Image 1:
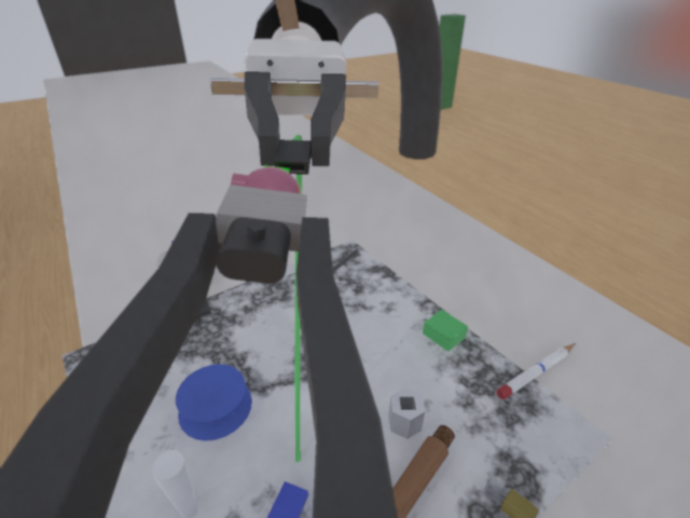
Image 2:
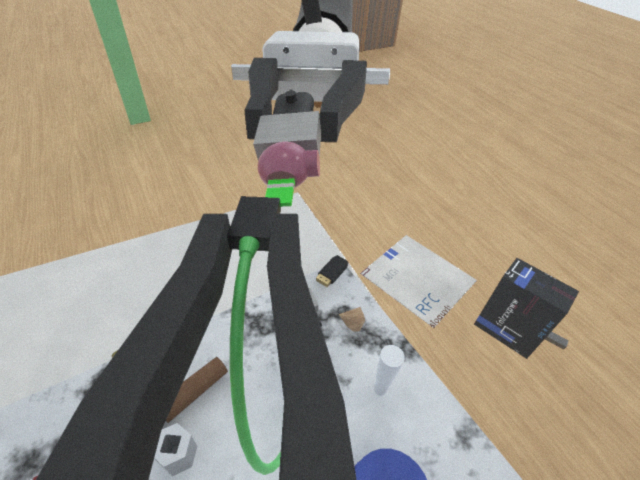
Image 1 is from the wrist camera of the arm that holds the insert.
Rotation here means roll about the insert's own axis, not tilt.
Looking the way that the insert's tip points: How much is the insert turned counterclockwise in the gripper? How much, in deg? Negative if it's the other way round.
-7

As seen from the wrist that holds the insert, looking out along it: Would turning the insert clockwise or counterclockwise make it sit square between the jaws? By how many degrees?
Counterclockwise, 7°

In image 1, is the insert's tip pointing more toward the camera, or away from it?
Away

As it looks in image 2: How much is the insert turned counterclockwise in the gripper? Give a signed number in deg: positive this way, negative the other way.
7
